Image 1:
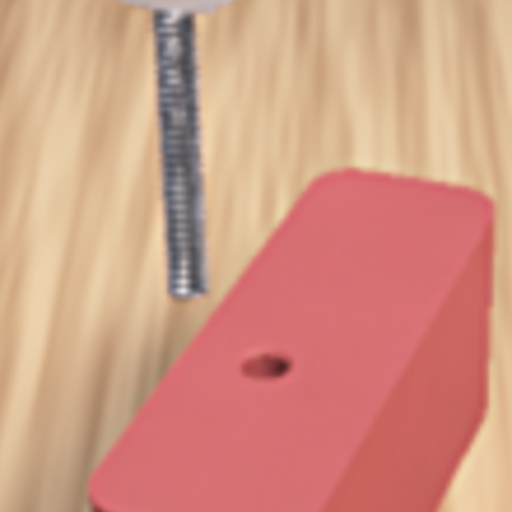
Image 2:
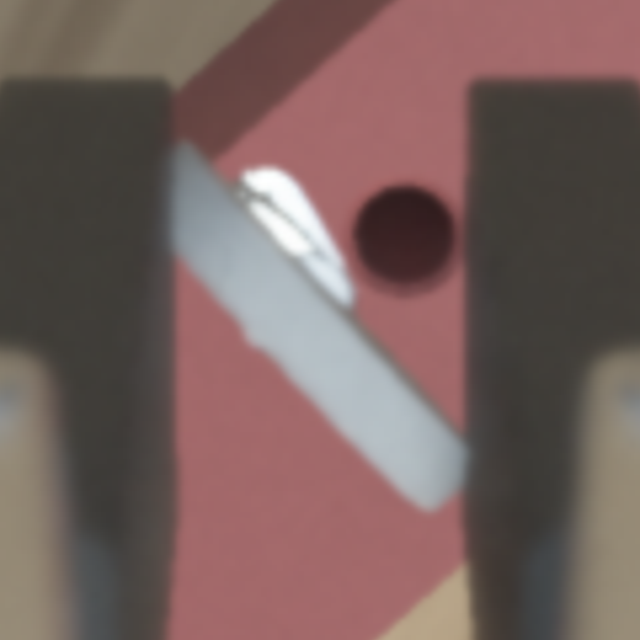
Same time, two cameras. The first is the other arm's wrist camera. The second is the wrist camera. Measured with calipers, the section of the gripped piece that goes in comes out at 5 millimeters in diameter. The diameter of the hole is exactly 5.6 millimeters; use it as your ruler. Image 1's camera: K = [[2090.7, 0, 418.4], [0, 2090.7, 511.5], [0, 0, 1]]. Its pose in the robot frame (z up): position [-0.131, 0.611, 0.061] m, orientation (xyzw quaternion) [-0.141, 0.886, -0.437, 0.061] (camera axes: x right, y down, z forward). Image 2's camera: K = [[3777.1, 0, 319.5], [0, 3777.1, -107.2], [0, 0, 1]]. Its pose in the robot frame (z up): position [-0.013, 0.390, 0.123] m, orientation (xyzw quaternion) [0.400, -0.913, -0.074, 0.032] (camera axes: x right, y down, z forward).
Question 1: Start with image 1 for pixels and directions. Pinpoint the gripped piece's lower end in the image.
(188, 293)
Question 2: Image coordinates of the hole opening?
(264, 363)
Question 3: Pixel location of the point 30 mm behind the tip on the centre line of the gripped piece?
(174, 34)
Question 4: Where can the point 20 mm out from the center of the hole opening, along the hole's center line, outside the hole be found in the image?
(259, 213)
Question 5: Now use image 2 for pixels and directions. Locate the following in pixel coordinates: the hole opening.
(404, 237)
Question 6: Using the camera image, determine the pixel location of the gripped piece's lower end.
(260, 219)
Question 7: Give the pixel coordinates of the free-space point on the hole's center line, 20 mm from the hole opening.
(413, 339)
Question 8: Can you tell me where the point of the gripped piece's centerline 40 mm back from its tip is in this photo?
(308, 329)
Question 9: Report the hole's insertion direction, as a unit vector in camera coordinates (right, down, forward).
[0.00, -0.16, 0.99]
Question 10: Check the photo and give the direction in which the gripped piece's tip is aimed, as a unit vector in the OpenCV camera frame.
[-0.06, -0.03, 1.00]
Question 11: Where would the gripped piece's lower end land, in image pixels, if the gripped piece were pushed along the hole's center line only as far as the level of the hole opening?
(263, 173)
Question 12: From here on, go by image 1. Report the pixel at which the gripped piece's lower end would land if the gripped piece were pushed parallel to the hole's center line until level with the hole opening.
(192, 366)
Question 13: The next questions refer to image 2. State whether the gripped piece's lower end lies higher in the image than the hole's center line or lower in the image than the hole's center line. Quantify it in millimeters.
higher, 3.5 mm
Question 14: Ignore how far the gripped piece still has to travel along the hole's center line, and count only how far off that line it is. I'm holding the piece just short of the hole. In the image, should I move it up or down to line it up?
down
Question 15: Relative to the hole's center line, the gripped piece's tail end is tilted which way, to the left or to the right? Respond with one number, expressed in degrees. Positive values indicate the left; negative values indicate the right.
-3.7
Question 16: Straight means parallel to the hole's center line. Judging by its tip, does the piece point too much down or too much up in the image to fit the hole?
down
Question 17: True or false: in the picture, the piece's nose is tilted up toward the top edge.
False
